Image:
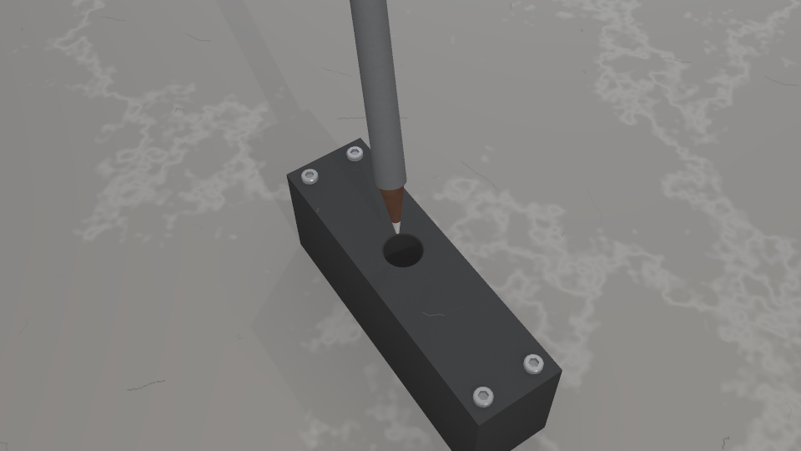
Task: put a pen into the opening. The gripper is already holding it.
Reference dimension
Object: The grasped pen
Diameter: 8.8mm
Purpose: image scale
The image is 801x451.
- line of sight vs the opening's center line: 35°
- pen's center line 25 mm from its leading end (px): (388, 159)
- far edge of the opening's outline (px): (402, 233)
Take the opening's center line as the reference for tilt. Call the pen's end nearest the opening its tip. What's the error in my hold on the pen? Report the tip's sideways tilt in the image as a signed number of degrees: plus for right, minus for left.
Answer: 4°
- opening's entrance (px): (402, 250)
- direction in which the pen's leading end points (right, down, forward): [0.10, 0.80, 0.59]
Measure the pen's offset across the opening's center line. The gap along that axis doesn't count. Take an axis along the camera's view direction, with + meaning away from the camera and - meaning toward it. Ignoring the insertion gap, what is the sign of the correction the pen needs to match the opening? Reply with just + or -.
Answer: -
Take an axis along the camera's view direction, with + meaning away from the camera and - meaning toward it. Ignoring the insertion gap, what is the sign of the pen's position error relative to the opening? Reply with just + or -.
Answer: +
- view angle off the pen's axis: 54°
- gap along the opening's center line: 7.8 mm
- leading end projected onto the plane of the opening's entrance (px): (398, 248)
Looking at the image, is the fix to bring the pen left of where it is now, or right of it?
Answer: The fix is to bring it right.
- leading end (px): (397, 233)
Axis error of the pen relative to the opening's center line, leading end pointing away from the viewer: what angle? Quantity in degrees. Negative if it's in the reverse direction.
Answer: -17
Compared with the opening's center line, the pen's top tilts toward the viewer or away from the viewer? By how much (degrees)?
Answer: 17° away
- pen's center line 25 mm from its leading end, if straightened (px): (395, 177)
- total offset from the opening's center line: 1.5 mm
